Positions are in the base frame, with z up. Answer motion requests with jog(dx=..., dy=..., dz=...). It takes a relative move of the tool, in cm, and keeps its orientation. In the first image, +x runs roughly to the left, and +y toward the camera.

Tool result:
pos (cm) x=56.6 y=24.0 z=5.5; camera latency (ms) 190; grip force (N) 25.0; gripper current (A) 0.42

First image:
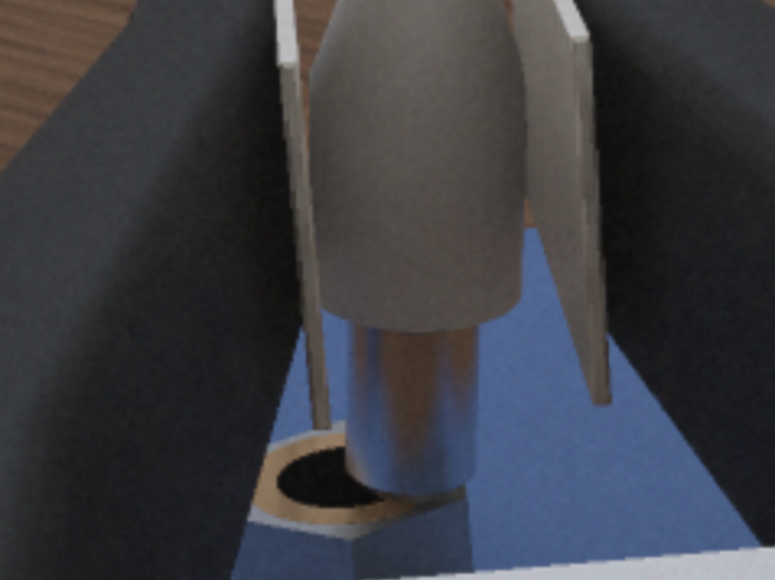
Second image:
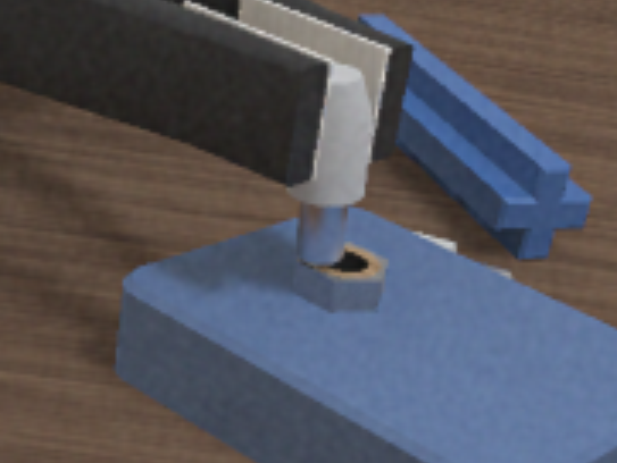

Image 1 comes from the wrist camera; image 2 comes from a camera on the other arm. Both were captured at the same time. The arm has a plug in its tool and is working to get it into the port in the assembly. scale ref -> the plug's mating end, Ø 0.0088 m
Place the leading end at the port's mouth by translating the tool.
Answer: jog(dx=0.4, dy=-0.2, dz=0.0)
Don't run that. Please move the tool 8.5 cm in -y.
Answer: jog(dx=0.0, dy=-8.5, dz=0.0)
